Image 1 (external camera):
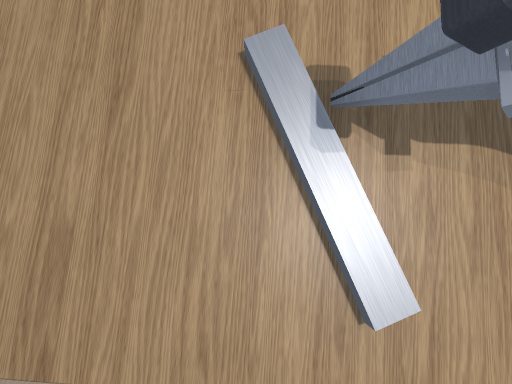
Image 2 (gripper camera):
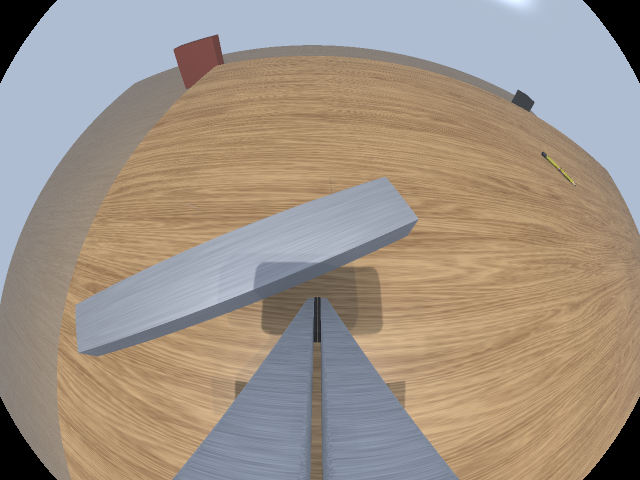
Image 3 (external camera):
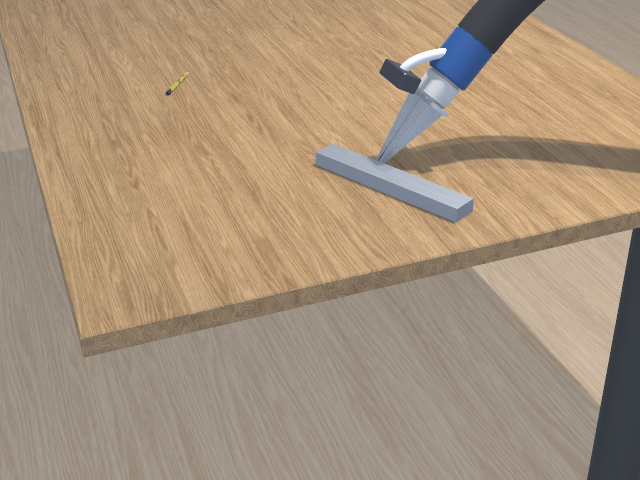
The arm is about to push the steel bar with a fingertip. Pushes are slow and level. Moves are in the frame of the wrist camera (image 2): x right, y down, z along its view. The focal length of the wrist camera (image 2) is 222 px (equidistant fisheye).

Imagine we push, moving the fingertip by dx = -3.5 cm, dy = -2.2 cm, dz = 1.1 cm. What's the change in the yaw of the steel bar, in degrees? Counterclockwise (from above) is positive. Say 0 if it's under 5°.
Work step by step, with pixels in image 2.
The push goes from (317, 302) to (258, 259).
In image 2, it goes mostly left.
The center of mass is at (210, 280). Projected to the push's height, it's at (214, 283).
The push's line passes above the center of mass.
Pushing left, above the center of mass, turns it counterclockwise.
Answer: 11
